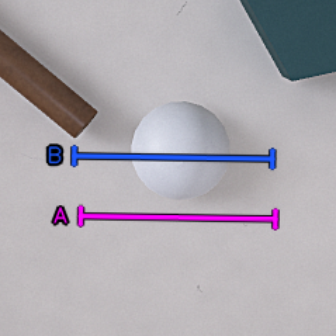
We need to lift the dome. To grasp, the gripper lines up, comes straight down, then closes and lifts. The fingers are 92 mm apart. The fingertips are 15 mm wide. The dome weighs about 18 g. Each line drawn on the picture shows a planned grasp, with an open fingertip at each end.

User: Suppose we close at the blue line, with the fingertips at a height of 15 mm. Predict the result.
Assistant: It slips out of the fingers as they lift.
